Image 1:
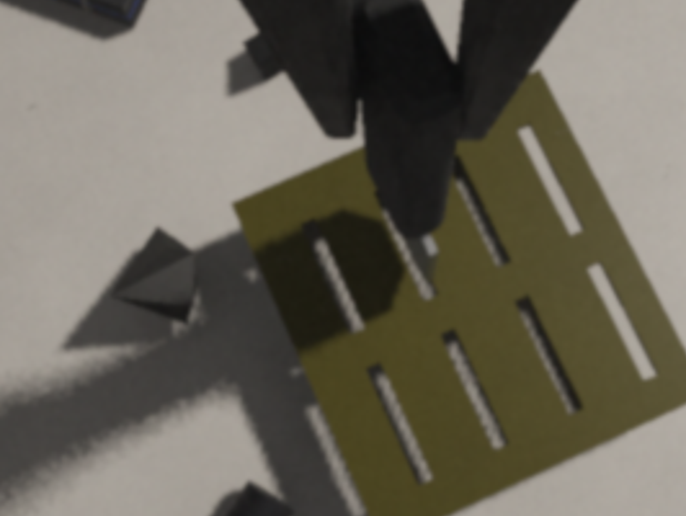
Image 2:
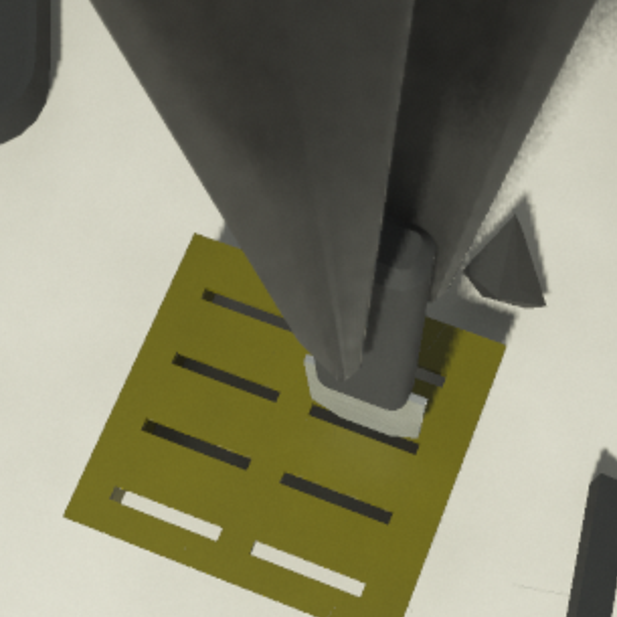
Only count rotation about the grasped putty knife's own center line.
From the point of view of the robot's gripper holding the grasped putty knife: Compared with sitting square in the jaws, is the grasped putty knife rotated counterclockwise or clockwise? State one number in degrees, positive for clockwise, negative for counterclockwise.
-25

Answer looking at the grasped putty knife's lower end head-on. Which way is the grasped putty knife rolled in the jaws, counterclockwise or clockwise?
Clockwise

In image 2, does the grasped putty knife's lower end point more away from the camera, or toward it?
Away
